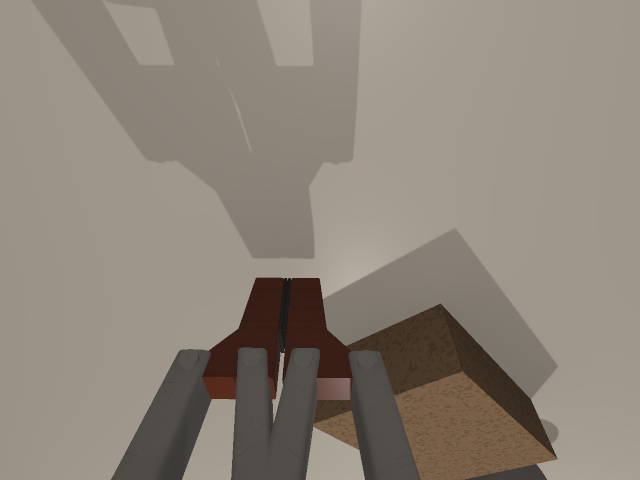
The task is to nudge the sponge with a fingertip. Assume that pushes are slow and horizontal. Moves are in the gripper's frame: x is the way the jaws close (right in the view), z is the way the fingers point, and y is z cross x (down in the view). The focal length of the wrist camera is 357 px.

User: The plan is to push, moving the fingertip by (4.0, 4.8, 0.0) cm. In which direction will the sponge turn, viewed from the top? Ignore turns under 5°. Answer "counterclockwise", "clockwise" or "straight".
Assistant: straight

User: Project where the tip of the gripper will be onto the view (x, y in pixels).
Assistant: (394, 370)

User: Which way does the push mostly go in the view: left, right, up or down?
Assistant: right

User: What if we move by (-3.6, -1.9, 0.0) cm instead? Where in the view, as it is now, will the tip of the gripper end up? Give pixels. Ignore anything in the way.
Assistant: (155, 243)

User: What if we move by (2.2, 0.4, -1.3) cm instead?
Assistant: (361, 333)

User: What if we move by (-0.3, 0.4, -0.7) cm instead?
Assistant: (278, 314)

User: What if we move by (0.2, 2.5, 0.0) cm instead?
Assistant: (297, 337)
